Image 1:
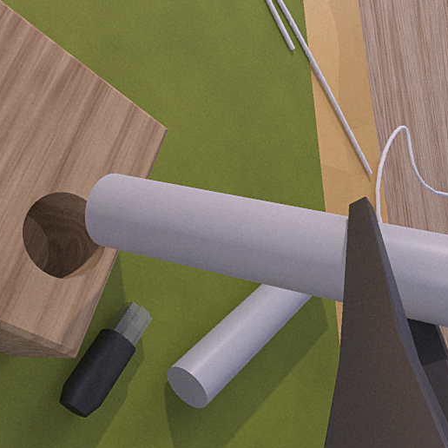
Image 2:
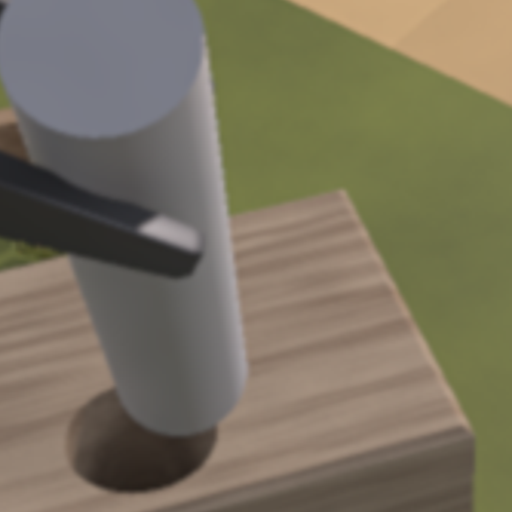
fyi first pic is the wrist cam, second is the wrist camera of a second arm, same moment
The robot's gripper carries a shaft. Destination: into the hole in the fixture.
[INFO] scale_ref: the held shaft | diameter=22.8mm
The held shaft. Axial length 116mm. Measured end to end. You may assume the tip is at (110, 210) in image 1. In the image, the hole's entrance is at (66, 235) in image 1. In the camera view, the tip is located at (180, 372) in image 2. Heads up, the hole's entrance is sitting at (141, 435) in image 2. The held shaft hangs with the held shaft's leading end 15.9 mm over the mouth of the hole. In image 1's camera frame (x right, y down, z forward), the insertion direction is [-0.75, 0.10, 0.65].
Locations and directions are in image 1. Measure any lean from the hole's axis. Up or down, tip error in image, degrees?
Up 21°

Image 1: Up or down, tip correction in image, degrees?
Down 21°

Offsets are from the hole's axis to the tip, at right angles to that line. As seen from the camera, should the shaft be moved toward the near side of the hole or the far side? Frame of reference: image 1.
near

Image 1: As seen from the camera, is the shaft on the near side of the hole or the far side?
far

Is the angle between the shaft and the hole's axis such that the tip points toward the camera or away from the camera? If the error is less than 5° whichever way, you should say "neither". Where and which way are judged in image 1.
Toward

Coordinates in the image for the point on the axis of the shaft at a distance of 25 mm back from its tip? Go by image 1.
(179, 224)

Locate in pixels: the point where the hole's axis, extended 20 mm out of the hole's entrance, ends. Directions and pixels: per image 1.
(100, 227)

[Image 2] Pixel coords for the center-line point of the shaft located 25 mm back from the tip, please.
(169, 323)

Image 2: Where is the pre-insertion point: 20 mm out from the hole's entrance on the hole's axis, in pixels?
(127, 356)

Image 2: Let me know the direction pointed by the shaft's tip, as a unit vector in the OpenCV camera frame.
[-0.03, 0.33, 0.94]

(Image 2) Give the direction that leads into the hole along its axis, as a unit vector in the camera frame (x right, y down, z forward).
[0.03, 0.72, 0.70]

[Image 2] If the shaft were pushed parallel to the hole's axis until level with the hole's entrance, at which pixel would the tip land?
(190, 434)

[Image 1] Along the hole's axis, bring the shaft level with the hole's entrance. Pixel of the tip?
(84, 217)
